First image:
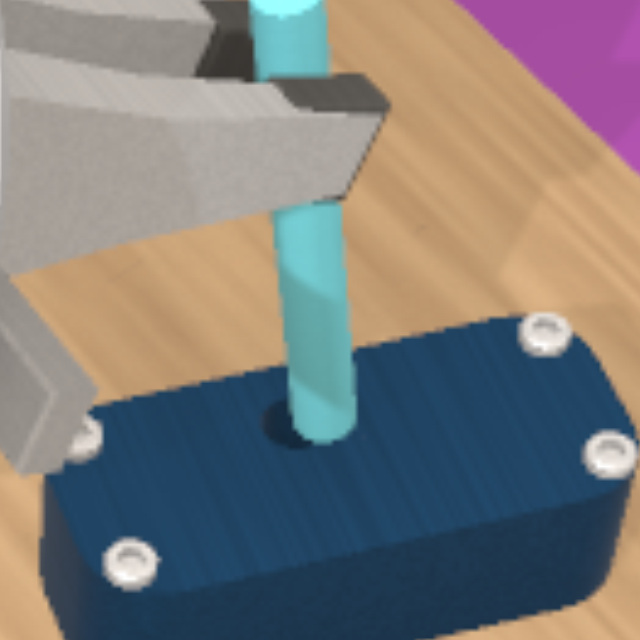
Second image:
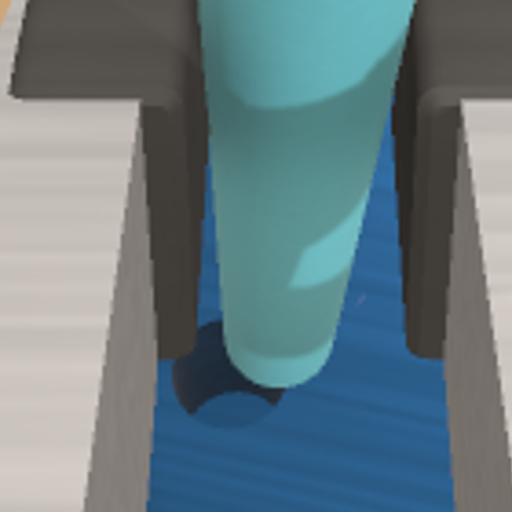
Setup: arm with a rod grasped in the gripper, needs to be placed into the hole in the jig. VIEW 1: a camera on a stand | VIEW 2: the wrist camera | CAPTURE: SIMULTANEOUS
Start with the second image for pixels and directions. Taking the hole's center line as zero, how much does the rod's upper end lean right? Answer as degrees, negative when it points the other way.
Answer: 1

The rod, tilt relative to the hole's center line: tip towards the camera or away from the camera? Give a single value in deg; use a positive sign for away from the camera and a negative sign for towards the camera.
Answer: 11

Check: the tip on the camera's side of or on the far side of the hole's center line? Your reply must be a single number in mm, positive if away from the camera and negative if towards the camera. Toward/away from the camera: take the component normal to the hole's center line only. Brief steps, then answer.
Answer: The second image: tip at [279, 332], hole at [229, 372]
The first image: tip at [324, 415], hole at [295, 423]
Let g be the gap along the axis, d the offset away from the second image's camera, and s the offset to the right in the second image
s ≈ 4.0 mm
In the second image it looks 2.6 mm out along the axis: 0.35 g + 0.93 d - 0.04 s = 2.6
In the first image it looks 1.4 mm out along the axis: 0.68 g + 0.5 d - 0.54 s = 1.4
Solving: g = 4.2 mm, d = 1.4 mm
Final answer: 1.4
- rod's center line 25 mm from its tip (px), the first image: [313, 297]
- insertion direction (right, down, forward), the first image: [0.00, 0.57, 0.82]
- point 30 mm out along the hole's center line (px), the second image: [213, 201]
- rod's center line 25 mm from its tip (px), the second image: [285, 256]
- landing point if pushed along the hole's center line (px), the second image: [279, 353]
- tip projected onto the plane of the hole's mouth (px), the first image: [321, 438]

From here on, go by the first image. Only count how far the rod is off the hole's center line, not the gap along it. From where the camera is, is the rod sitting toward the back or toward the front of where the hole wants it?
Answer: front
